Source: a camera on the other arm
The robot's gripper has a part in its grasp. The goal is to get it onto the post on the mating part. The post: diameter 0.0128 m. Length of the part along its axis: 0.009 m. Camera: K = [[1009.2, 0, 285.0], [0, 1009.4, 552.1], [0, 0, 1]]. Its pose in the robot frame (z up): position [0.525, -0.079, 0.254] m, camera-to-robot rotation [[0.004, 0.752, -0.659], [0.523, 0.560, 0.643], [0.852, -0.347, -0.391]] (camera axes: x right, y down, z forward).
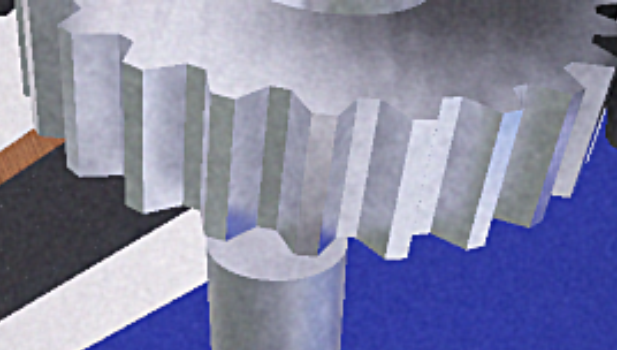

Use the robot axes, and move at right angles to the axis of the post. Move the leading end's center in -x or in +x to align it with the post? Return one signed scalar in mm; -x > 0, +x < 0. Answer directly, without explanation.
+1.2
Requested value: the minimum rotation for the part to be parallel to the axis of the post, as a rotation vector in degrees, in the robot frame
[5, 0, -1]
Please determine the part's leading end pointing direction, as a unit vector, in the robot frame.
[-0.01, 0.79, -0.61]
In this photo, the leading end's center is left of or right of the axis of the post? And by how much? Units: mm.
2.7 mm right
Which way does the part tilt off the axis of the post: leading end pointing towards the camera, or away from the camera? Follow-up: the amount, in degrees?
0.8° away
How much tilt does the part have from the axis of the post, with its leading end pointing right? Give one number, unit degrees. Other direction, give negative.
-5.2
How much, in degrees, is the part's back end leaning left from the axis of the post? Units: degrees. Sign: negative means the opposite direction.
-5.2
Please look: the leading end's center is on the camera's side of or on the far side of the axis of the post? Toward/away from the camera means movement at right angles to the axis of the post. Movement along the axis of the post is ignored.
Camera's side
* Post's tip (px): (276, 240)
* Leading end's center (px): (311, 97)
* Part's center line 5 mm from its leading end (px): (319, 32)
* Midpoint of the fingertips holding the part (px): (321, 40)
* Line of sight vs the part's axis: 65.0°
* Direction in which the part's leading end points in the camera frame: [-0.10, 0.64, 0.76]
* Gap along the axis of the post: 13.5 mm
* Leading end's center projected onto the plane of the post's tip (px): (306, 247)
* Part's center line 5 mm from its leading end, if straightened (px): (313, 31)
